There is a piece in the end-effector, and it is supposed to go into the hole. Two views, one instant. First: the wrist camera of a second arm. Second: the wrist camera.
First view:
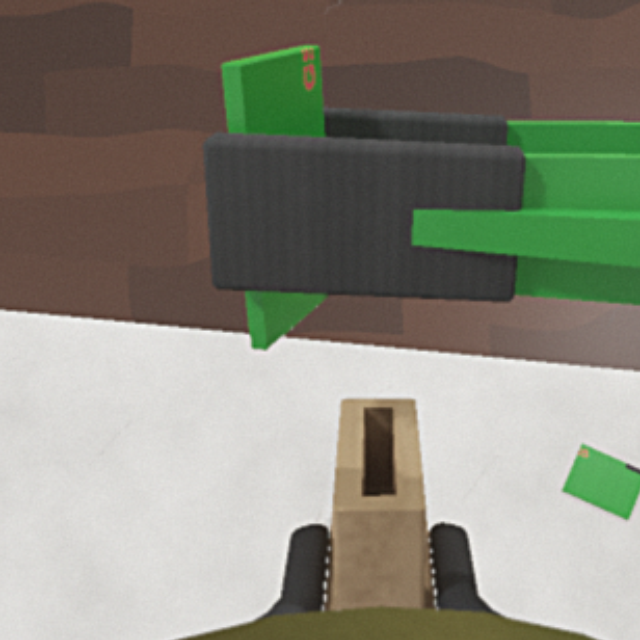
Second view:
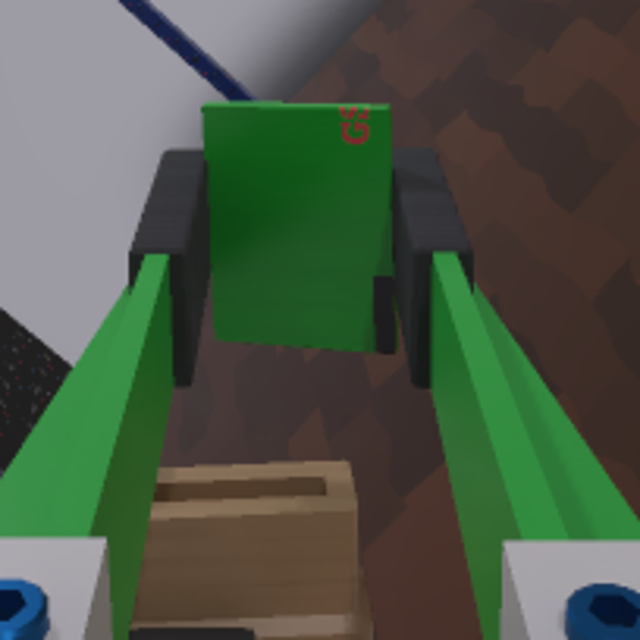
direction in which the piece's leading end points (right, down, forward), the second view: [0.05, 0.98, 0.17]
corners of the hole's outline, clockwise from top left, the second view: (115, 484), (324, 475), (327, 495), (112, 504)
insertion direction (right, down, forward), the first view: [-0.02, 0.88, 0.48]
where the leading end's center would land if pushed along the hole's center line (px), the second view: (307, 439)
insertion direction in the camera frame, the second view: [0.04, 0.98, 0.19]
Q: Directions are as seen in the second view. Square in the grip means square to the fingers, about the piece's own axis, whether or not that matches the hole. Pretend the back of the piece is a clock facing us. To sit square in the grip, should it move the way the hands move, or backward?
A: It should move backward, 14°.
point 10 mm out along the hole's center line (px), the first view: (378, 375)
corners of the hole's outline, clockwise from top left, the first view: (363, 407), (393, 407), (396, 495), (361, 496)
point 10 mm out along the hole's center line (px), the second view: (217, 415)
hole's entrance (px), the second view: (220, 489)
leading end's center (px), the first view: (295, 319)
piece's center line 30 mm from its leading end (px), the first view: (276, 72)
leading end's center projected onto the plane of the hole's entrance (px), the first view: (300, 412)
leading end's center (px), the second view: (305, 344)
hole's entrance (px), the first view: (378, 447)
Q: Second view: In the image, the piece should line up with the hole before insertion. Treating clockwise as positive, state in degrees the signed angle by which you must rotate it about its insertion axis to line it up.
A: -18°
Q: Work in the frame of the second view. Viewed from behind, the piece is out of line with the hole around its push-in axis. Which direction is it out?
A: Clockwise
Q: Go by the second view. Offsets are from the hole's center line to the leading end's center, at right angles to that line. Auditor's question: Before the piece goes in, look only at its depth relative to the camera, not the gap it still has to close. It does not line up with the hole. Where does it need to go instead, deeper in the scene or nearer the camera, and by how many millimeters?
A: Nearer the camera, 11.1 mm
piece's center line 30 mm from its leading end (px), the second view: (295, 120)
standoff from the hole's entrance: 13.4 mm
